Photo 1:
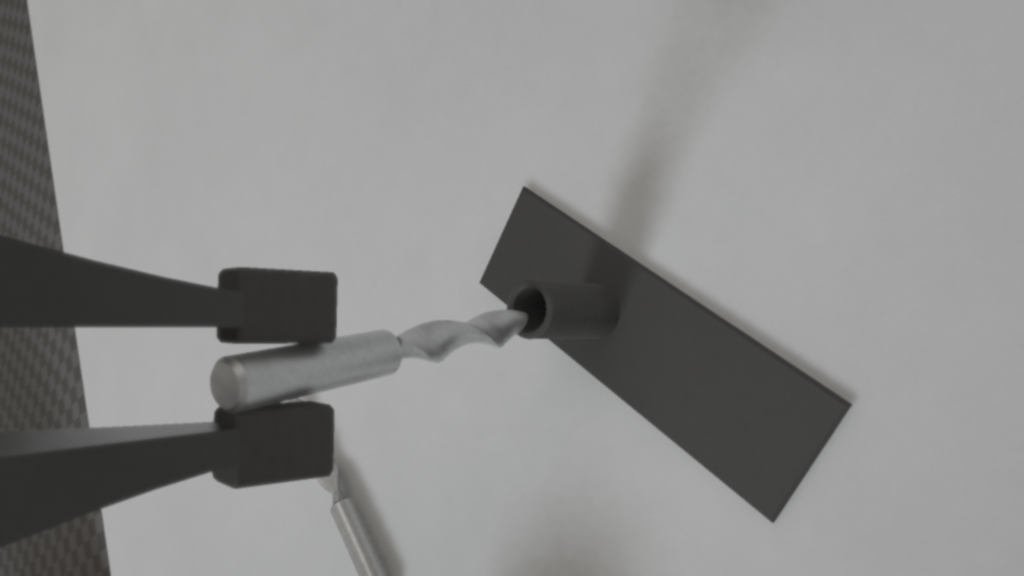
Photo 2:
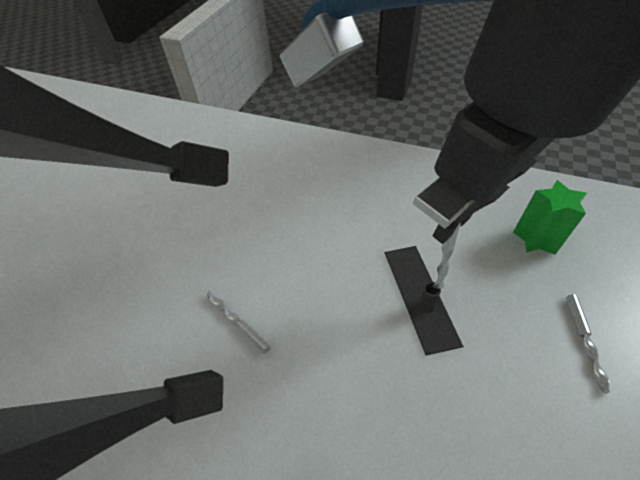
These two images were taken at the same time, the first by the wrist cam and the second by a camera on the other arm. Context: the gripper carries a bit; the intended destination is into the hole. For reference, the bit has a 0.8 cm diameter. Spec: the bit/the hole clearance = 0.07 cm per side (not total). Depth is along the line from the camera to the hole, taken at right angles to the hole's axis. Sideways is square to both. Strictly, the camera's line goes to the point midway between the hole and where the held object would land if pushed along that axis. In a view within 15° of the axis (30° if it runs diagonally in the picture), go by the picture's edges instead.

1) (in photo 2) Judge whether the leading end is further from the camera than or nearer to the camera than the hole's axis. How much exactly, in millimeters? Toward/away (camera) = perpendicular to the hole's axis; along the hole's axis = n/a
3 mm further
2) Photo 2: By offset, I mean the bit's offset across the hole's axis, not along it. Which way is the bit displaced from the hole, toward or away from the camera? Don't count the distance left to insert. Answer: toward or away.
away
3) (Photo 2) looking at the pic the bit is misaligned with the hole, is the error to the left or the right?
to the right
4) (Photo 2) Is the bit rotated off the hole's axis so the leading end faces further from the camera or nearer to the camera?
Nearer
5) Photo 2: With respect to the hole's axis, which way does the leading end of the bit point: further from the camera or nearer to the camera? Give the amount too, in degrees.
9° nearer
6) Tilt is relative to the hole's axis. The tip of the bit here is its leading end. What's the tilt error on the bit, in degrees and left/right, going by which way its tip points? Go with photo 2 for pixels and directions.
4° right
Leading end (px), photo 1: [514, 325]
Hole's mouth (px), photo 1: [528, 309]
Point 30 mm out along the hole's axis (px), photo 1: [424, 305]
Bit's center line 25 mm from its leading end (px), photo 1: [441, 340]
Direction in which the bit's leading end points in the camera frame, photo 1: [0.55, -0.07, 0.83]
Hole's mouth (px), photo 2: [432, 288]
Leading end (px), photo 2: [438, 286]
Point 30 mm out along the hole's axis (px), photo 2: [440, 265]
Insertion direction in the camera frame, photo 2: [0.06, 0.62, 0.78]
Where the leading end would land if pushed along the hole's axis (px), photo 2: [437, 287]
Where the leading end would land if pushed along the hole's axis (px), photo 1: [519, 325]
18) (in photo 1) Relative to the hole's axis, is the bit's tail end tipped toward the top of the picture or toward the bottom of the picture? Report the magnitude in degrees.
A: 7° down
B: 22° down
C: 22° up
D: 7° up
A
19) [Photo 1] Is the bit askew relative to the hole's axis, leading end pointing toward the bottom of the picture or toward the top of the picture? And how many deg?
7° up
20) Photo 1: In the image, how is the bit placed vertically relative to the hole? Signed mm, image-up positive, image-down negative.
-4 mm
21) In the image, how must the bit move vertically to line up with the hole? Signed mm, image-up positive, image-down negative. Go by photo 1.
+4 mm
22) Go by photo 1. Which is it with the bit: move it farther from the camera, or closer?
Move it closer to the camera, 2 mm.
